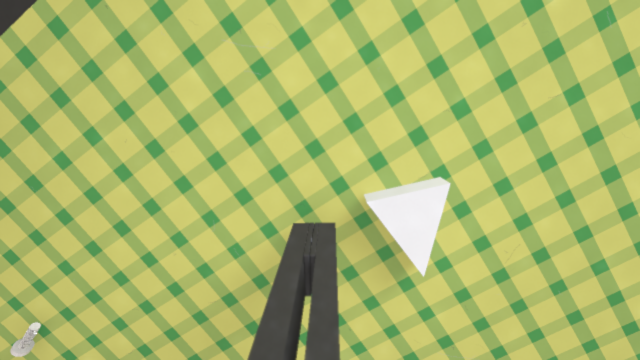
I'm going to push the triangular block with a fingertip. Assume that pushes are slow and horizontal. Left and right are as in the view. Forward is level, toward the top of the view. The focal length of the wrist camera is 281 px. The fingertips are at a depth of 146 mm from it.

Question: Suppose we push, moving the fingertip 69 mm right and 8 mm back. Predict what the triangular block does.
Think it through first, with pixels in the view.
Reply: The push goes from (315, 239) to (448, 256).
In the view, it goes mostly right.
The center of mass is at (410, 217).
The push's line passes below the center of mass.
Pushing right, below the center of mass, turns it counterclockwise.
Answer: It slides, and turns counterclockwise by about 40° (seen from above).

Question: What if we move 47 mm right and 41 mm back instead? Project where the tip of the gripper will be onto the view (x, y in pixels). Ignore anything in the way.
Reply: (400, 309)
